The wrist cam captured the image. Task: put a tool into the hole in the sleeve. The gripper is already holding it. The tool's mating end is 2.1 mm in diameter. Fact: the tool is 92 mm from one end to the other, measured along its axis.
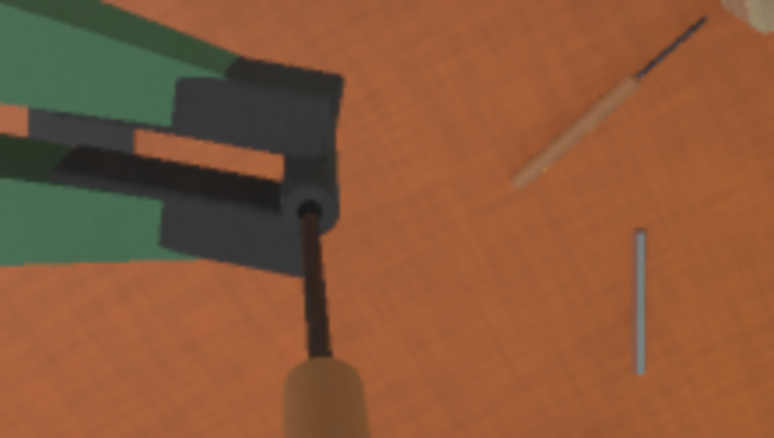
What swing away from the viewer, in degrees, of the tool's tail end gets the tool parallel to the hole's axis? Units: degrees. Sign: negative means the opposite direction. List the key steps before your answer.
If it were straight, the tool would be seen about 23° from end-on
It's seen about 25° from end-on
Its tail end leans 25 - 23 = 2° away from the viewer, so its tip points toward the viewer
Final answer: -2
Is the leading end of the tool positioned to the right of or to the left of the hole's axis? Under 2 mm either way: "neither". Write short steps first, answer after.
Tip at (308, 212), hole at (310, 212)
Gap along the axis ≈ 6.0 mm
Pushed straight in, it lands at (308, 192)
Its miss has a component of 1.6 px to the left
Scale that way ≈ 8.77 px/mm
Offset = 1.6 / 8.77 = 0.2 mm
Final answer: neither
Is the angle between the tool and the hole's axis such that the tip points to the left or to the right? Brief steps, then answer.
Tip at (308, 212)
30 mm back along its center line: (320, 359)
If it were straight, that would be at (306, 347)
The difference has a component of 13.9 px to the right
At about 11.63 px/mm, that's 13.9 / 11.63 = 1.2 mm
Its tail end leans asin(1.2 / 30) = 2° that way, so its tip points to the left
Final answer: Left
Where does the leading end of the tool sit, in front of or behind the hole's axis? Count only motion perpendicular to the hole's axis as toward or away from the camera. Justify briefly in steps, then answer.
Tip at (308, 212), hole at (310, 212)
Gap along the axis ≈ 6.0 mm
Pushed straight in, it lands at (308, 192)
Its miss has a component of 20.0 px toward the viewer
Scale that way ≈ 8.09 px/mm
Offset = 20.0 / 8.09 = 2.5 mm
Final answer: In front
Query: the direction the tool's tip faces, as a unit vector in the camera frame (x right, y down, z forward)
[-0.06, -0.58, 0.81]
